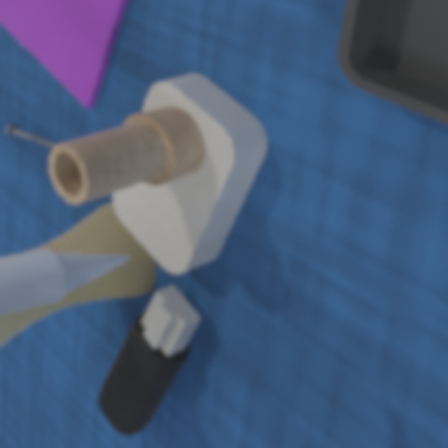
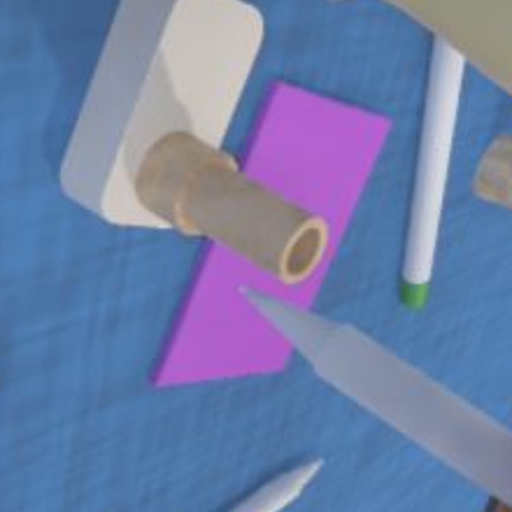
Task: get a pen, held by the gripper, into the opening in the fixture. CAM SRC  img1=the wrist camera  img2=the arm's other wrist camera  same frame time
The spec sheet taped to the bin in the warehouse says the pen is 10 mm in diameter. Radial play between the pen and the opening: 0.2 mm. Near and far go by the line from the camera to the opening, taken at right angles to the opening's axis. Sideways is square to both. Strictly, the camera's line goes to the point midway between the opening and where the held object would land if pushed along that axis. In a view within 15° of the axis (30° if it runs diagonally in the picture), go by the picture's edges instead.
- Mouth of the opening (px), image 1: [67, 174]
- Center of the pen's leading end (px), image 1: [127, 258]
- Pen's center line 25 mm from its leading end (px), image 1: [29, 279]
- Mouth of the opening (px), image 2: [305, 251]
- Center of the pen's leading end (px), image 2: [241, 287]
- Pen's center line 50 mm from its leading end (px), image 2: [479, 448]
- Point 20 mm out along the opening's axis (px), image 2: [384, 297]
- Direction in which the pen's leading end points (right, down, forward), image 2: [-0.81, -0.53, 0.26]
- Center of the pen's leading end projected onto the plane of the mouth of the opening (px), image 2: [212, 269]
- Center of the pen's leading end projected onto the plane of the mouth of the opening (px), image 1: [151, 248]

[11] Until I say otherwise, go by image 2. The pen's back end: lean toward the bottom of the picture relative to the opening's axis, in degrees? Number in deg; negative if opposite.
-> 2

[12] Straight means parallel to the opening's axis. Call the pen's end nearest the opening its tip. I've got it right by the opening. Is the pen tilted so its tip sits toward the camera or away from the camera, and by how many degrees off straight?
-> Tip toward the camera, 6°

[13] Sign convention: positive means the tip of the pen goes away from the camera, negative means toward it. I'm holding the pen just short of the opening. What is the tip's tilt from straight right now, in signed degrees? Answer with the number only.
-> -6

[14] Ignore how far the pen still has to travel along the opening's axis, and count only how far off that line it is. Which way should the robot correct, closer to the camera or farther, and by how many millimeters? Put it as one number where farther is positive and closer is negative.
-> +26 mm

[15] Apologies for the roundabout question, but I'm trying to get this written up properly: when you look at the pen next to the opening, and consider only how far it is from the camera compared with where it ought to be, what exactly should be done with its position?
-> Move it farther from the camera
